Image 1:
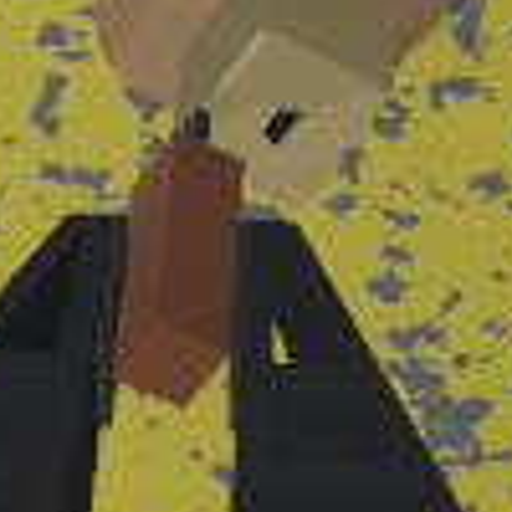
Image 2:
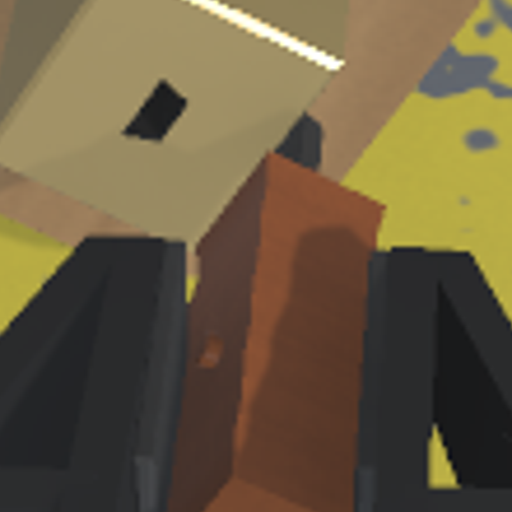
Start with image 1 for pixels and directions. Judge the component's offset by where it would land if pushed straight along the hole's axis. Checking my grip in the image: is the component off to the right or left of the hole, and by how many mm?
Left, 8 mm
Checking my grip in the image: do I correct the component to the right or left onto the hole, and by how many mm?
Right, 8 mm
